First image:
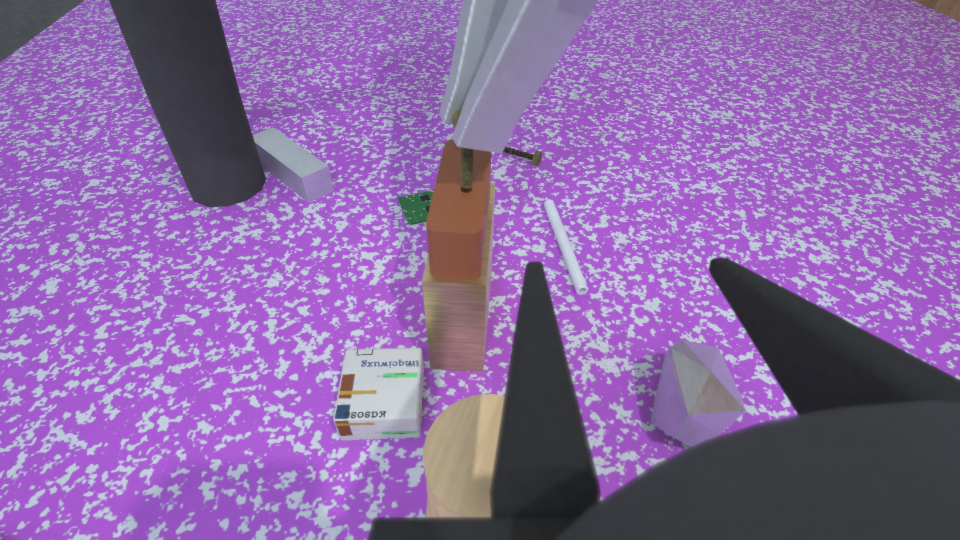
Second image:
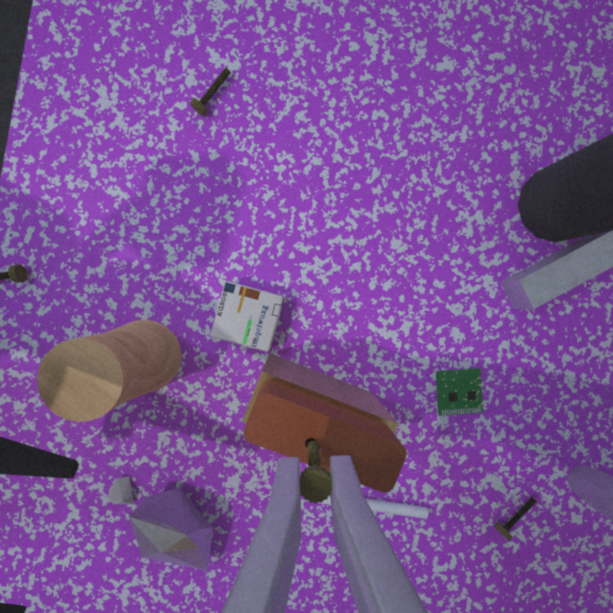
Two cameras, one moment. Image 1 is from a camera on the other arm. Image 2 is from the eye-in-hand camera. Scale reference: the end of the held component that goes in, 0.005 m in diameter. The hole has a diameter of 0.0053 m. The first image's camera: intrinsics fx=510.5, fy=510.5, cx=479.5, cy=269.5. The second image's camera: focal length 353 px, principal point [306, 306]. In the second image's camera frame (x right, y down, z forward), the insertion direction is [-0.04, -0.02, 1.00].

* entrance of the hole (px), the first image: [466, 189]
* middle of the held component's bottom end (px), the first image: [466, 185]
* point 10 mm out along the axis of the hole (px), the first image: [466, 170]
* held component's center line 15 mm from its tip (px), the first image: [467, 156]
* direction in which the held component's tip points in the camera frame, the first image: [-0.03, 0.69, 0.72]
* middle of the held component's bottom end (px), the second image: [313, 446]
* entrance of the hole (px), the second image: [310, 443]
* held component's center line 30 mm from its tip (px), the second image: [315, 480]
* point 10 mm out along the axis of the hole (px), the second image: [312, 453]
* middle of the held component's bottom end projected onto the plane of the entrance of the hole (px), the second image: [313, 444]
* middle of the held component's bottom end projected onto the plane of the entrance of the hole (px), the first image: [466, 187]
